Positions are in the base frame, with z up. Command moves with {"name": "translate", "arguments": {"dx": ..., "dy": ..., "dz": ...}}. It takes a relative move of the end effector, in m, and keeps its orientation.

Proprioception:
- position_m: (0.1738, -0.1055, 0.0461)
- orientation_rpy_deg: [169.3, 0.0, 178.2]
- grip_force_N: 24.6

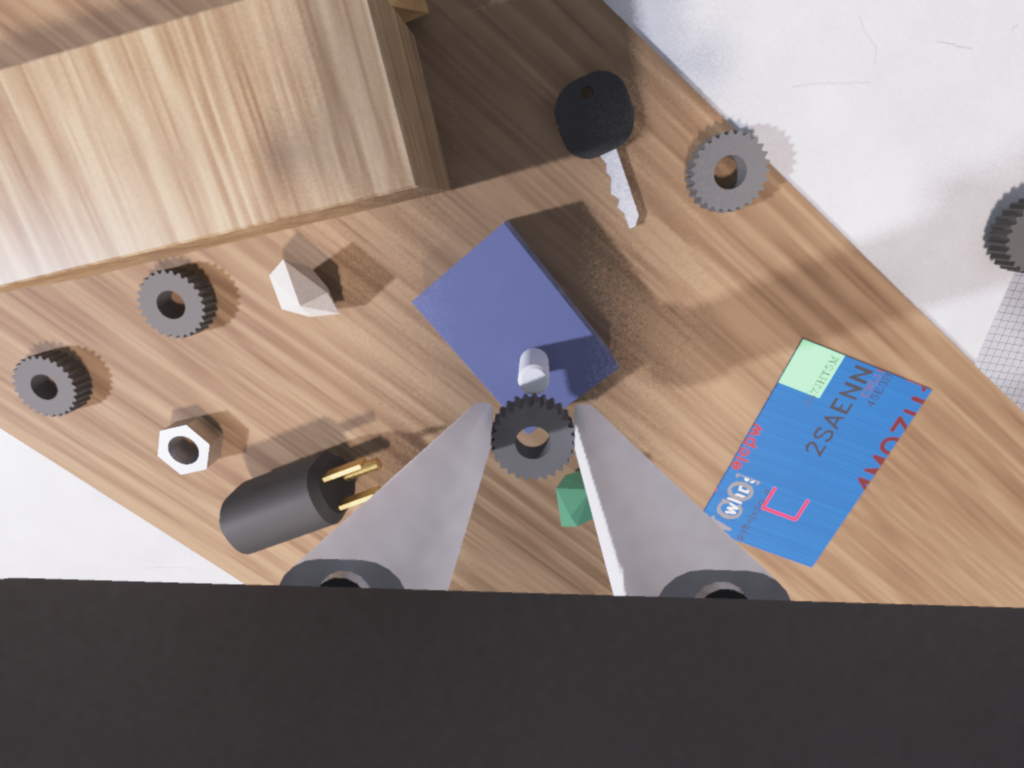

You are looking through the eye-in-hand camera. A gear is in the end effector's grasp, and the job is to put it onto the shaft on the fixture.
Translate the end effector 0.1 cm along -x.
{"name": "translate", "arguments": {"dx": -0.0010, "dy": 0.0000, "dz": 0.0000}}
